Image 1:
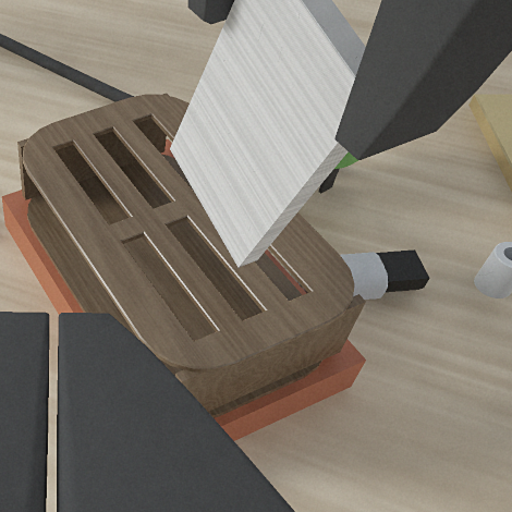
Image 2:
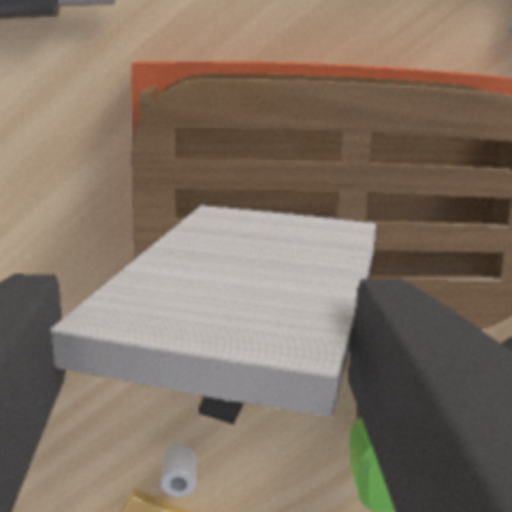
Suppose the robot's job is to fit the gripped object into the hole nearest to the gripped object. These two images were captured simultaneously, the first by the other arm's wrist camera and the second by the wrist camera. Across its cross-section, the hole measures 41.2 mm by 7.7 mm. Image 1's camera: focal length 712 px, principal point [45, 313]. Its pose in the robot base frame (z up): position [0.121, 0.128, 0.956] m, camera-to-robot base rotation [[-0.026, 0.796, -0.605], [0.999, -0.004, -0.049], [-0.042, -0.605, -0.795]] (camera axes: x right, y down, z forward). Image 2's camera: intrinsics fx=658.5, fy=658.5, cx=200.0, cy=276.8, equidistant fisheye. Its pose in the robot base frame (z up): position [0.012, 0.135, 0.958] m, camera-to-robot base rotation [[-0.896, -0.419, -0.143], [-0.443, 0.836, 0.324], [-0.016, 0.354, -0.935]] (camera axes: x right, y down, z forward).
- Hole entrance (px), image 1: [213, 264]
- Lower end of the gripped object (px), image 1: [212, 203]
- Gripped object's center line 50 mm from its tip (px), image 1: [286, 79]
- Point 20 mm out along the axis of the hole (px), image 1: [224, 215]
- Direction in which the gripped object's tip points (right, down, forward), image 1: [-0.09, 0.37, 0.92]
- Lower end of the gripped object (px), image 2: [285, 227]
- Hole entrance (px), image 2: [257, 205]
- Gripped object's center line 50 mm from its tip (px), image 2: [223, 317]
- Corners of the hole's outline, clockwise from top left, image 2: [175, 190], [338, 192], [336, 221], [175, 220]
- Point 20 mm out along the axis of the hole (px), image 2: [262, 228]
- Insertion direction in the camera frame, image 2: [0.02, -0.35, 0.94]
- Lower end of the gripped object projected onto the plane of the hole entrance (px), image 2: [277, 204]
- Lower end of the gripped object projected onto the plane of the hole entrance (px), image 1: [202, 253]

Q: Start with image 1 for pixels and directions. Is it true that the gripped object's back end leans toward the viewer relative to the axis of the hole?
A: Yes

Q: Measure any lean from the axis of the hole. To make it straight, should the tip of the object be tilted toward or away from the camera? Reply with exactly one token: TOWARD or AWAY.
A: TOWARD

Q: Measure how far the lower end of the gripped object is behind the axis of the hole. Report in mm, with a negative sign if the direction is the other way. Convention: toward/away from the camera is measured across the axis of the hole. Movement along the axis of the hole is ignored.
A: +4

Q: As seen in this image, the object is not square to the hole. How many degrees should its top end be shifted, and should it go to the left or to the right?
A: 12 degrees, to the left

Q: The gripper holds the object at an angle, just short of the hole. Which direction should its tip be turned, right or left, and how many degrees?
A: Right, 12 degrees

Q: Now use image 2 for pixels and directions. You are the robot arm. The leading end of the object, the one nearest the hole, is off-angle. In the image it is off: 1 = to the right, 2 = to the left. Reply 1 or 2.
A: 1

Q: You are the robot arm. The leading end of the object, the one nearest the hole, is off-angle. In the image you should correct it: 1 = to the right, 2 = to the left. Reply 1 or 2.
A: 2
